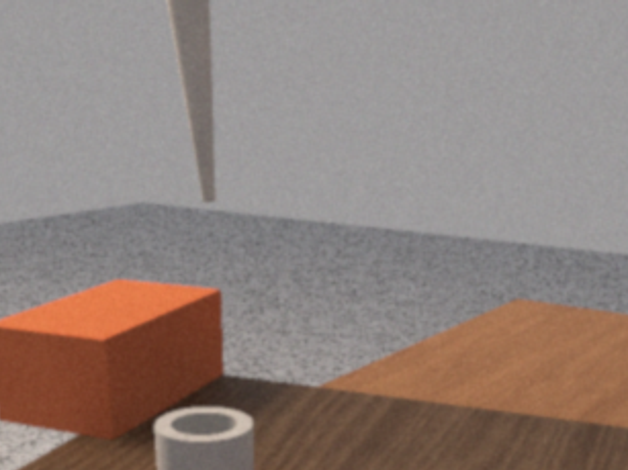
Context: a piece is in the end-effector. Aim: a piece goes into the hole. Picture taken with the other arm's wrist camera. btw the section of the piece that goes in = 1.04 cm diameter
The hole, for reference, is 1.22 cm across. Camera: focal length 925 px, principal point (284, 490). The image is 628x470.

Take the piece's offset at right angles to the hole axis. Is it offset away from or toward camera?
Toward
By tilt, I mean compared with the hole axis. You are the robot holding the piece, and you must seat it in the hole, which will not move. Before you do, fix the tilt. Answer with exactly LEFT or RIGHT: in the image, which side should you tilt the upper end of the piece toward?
RIGHT
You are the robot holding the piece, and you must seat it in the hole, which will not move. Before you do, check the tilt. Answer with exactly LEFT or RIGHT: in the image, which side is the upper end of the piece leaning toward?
LEFT
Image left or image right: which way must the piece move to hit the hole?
Image left
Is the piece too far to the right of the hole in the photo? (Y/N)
Y
